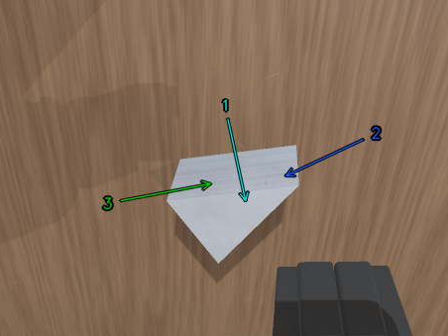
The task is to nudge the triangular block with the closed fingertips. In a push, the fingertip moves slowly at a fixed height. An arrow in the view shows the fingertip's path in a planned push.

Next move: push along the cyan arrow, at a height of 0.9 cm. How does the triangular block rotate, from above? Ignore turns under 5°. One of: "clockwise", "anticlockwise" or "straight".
clockwise
